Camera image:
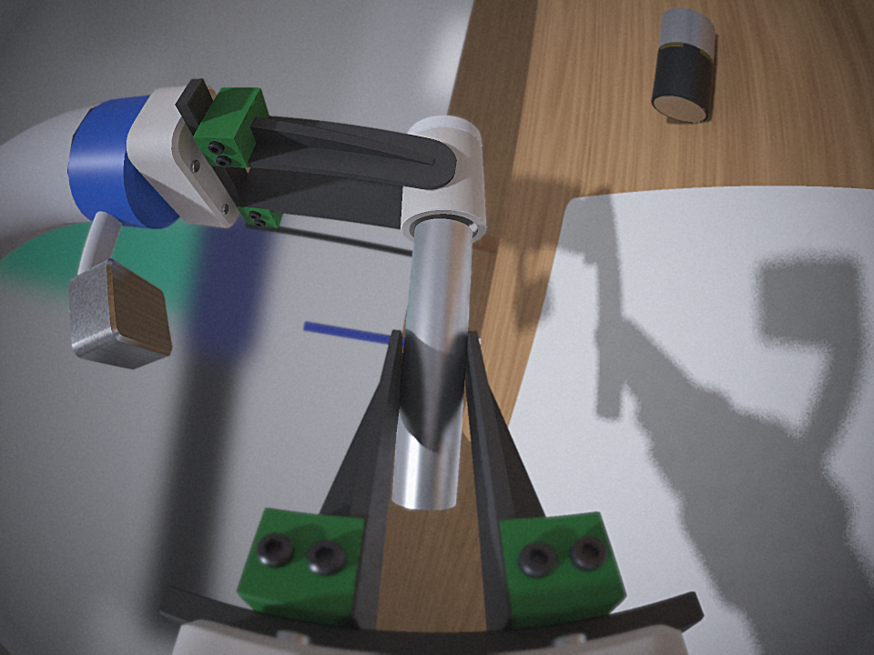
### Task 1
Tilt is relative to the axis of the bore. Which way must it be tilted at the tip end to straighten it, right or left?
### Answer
left
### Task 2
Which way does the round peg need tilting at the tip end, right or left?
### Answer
Left
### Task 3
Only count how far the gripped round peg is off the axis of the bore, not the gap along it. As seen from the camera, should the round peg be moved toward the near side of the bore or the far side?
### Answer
far
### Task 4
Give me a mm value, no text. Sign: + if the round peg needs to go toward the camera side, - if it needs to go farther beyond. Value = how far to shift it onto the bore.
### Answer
-7
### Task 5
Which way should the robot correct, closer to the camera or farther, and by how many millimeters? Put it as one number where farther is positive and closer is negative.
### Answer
+7 mm
